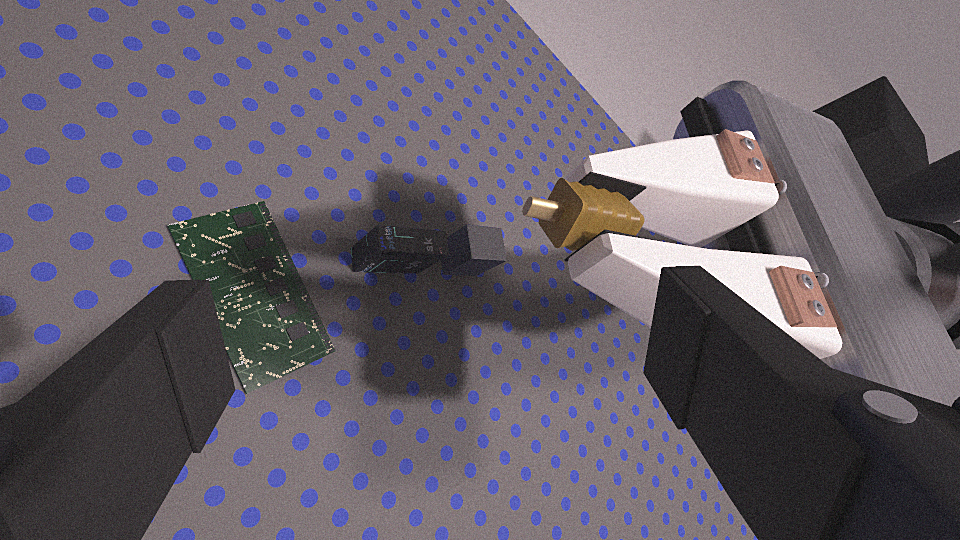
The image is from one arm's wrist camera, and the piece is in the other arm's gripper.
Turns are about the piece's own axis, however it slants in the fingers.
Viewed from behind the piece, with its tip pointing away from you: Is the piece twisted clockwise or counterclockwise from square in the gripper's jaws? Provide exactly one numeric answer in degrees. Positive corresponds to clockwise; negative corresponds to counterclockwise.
+26
